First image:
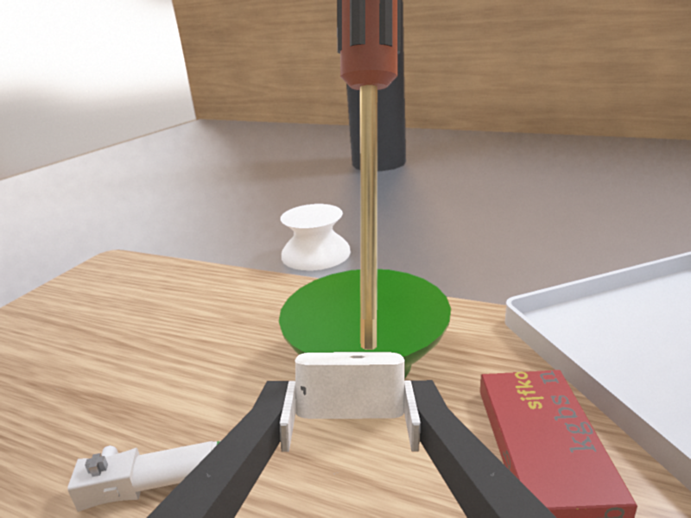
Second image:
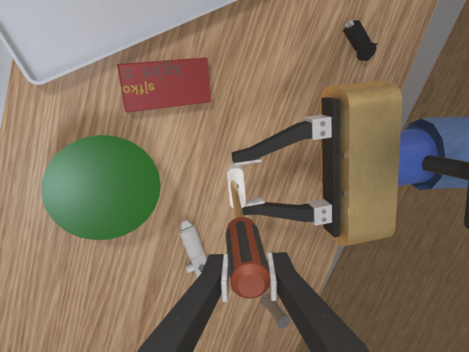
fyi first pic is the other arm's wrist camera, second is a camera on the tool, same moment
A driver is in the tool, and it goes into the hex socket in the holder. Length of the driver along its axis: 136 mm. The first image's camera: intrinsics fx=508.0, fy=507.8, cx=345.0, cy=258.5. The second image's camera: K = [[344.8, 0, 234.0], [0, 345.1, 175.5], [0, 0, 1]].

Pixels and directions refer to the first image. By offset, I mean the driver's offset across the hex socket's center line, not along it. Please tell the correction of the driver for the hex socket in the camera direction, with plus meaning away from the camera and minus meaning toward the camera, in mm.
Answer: -1.8 mm
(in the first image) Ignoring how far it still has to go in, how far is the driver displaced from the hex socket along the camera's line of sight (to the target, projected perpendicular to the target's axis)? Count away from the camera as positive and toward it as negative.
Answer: +1.8 mm
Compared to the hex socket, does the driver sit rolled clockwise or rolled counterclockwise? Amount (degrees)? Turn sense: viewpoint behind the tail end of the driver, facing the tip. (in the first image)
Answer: Can't tell exactly from this view: probably between 9° clockwise and 21° counterclockwise. A closer look or another angle would help.
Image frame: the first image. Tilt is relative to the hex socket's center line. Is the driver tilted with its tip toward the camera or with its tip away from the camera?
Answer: It's tilted 5° with its tip away from the camera.
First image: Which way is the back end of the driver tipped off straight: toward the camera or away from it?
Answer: The back end is tipped toward the camera.
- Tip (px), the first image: [368, 347]
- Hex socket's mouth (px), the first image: [357, 356]
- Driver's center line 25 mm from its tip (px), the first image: [368, 271]
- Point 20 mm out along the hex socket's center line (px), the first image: [357, 295]
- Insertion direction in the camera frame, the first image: [0.01, 1.00, 0.05]
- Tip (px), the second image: [233, 183]
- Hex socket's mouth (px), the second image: [235, 186]
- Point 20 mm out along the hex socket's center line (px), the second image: [235, 195]
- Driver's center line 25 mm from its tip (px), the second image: [235, 193]
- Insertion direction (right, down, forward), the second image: [0.02, -0.30, 0.95]
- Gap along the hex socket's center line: 2.5 mm
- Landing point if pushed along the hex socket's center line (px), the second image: [233, 181]
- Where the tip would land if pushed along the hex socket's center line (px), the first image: [368, 355]
